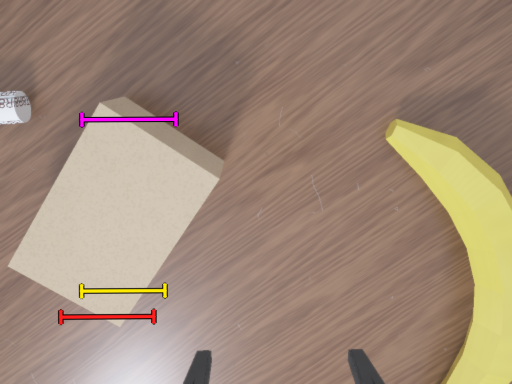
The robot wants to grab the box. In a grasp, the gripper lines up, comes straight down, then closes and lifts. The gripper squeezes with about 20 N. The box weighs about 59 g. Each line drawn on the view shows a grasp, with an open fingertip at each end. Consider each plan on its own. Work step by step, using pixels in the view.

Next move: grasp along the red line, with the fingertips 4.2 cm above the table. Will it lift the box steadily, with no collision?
Open fingertips: (60, 317) and (153, 316)
Way in: clear.
Between the pads: nothing. They close 0.3 cm short of it.
Answer: No.

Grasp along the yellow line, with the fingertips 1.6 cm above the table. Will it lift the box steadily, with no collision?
Open fingertips: (81, 291) and (165, 290)
Way in: clear.
The fingers overlap it by 2.3 cm from their tips.
They meet a corner or a slope.
That's too steep for friction to hold.
Answer: No
